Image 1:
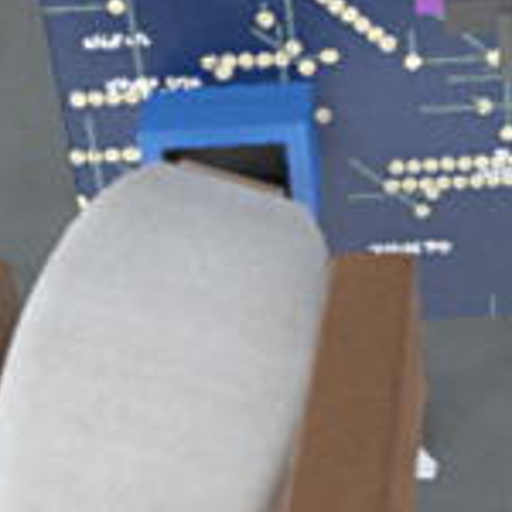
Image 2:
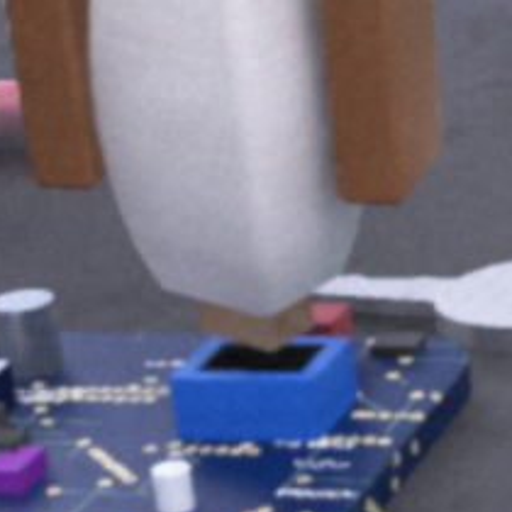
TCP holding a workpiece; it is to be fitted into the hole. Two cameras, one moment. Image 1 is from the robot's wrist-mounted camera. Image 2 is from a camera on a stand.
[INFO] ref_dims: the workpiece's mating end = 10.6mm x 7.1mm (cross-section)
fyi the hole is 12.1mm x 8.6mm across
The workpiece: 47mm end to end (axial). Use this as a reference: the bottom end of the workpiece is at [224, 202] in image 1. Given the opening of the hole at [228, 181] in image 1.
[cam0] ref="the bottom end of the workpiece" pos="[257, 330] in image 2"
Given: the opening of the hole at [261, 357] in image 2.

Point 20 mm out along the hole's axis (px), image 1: [200, 326]
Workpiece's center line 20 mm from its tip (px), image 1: [179, 338]
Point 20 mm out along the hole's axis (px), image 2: [237, 181]
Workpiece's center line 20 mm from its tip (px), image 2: [237, 158]
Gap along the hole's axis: 0.32 cm
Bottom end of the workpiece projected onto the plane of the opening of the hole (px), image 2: [261, 357]
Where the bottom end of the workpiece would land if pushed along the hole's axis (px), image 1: [228, 181]
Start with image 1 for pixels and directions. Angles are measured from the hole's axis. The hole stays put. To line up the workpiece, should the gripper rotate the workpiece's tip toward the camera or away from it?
Rotate the tip 4.2° toward the camera.
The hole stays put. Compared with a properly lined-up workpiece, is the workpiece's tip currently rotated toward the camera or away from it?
The tip is rotated 4.2° away from the camera.
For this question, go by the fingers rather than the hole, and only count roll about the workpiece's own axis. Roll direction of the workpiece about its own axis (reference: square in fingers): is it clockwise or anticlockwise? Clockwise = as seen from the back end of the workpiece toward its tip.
Clockwise
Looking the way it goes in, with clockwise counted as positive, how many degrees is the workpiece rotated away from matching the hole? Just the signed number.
+21.0
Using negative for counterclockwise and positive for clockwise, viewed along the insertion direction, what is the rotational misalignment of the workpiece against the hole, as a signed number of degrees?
+21.0°
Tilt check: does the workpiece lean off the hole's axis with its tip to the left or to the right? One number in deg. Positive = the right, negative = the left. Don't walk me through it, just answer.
4.6
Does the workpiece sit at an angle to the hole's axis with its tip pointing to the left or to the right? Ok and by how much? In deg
Right, 4.6 degrees
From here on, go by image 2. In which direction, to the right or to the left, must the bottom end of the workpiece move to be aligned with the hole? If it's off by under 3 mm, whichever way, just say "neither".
neither
